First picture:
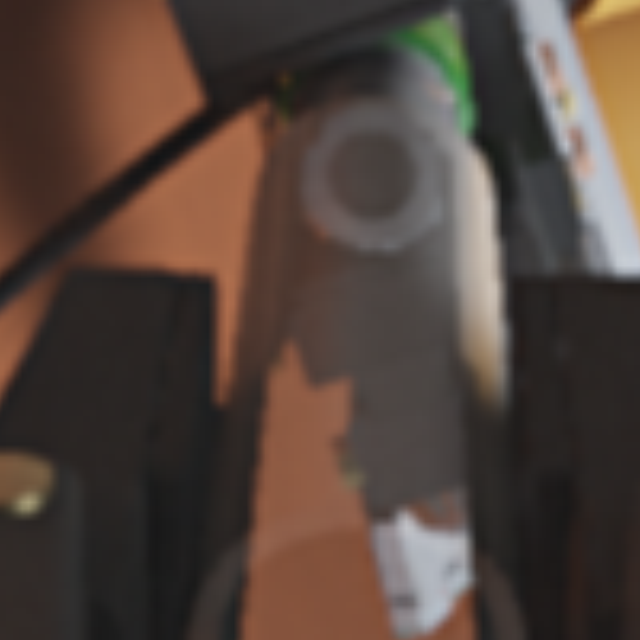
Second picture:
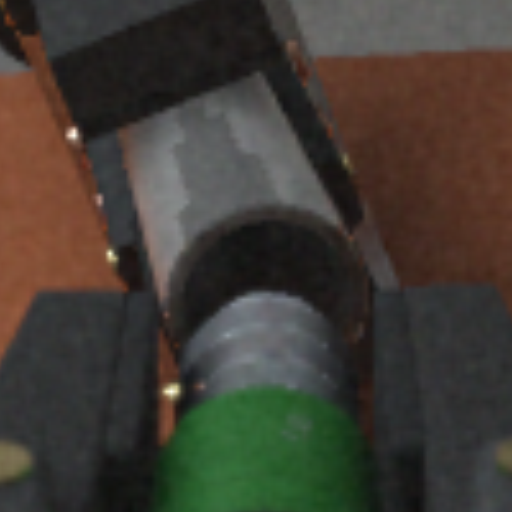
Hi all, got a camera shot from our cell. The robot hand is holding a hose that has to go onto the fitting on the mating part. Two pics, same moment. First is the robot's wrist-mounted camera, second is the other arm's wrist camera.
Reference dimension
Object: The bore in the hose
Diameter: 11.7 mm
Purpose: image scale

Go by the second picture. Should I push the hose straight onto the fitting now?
No. Swing the hose's tail end 7° to the right and 3° nearer to the camera, pivoting on its leading end. Then push it straight on.
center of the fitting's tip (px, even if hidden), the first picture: x=371, y=176
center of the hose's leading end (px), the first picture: x=371, y=209
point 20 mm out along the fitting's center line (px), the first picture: x=369, y=248
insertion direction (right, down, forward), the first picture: [0.05, -0.28, 0.96]
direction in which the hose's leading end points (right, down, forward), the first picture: [0.05, -0.41, 0.91]
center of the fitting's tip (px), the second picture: x=268, y=356
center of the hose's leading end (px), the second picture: x=267, y=303
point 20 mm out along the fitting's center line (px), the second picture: x=268, y=249
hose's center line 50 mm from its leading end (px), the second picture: x=198, y=124
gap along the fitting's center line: 9.5 mm
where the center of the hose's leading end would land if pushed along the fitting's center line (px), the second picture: x=267, y=357
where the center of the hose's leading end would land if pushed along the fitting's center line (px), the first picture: x=371, y=176

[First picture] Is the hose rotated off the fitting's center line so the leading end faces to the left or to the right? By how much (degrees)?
0°
